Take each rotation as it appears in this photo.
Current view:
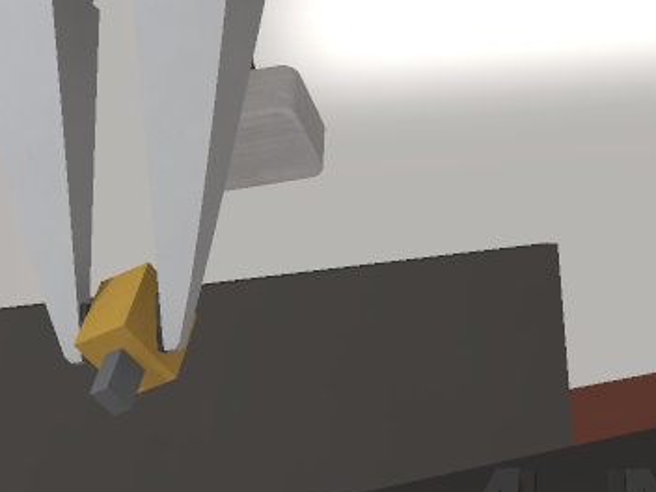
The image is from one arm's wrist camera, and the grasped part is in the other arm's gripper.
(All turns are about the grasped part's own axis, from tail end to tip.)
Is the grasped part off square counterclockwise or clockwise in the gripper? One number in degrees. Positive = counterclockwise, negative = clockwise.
17

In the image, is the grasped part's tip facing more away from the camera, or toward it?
toward

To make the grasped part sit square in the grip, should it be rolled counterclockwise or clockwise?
clockwise
